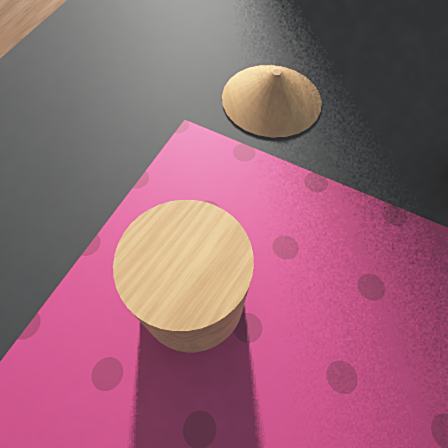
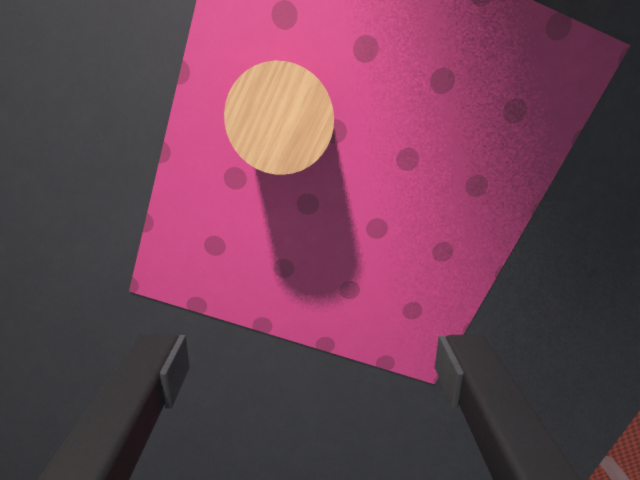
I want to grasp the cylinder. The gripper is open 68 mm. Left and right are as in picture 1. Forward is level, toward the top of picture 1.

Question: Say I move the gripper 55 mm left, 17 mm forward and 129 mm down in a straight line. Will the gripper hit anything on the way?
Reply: No.
